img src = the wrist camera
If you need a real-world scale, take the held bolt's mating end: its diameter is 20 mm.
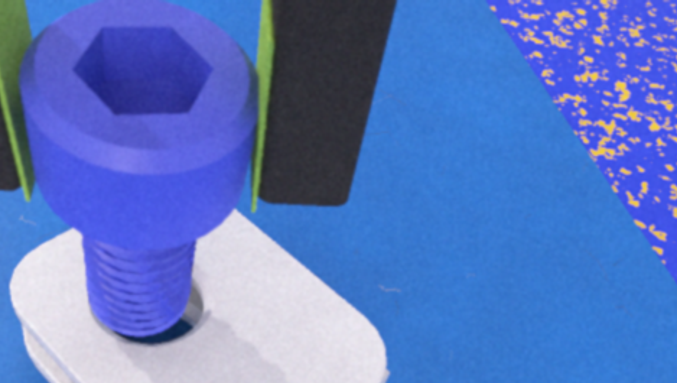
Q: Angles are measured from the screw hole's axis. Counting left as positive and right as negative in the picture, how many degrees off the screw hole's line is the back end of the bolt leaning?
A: -3°

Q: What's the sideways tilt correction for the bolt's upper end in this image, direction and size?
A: Left, 3°

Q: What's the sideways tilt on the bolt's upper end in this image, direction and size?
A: Right, 3°

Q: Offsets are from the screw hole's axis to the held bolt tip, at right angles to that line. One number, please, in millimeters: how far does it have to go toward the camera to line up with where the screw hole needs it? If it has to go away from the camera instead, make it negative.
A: -1.9 mm

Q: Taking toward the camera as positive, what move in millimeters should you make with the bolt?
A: -1.9 mm

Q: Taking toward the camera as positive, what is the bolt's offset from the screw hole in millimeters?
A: 1.9 mm

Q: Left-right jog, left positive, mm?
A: -2.6 mm

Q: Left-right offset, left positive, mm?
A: 2.6 mm

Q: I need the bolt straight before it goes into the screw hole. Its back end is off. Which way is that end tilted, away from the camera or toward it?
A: Toward the camera.

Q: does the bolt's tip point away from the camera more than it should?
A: yes
